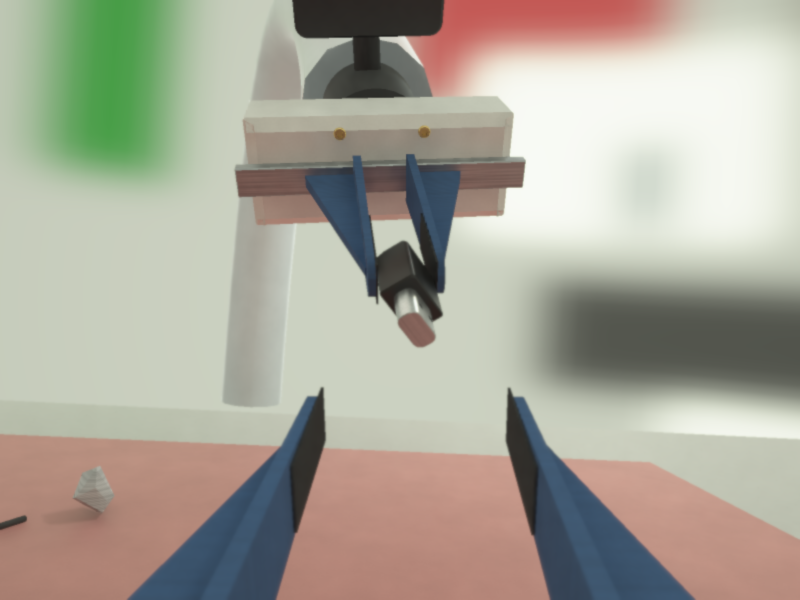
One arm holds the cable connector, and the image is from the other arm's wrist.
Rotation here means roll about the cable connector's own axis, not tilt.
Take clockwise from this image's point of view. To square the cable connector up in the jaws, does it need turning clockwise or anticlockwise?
clockwise
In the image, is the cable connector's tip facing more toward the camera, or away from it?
toward
